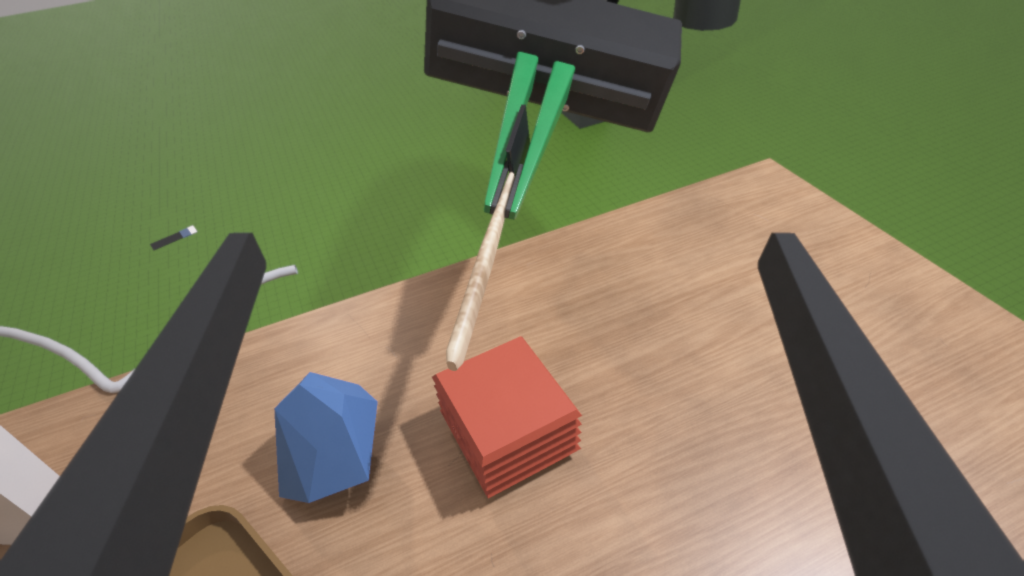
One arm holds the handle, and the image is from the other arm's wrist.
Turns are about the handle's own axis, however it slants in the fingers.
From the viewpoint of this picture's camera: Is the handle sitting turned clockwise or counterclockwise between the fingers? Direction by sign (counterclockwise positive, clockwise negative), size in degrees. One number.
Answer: 16
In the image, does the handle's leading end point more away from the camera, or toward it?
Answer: Toward
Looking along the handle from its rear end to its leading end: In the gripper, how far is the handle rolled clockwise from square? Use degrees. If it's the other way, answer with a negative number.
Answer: 16
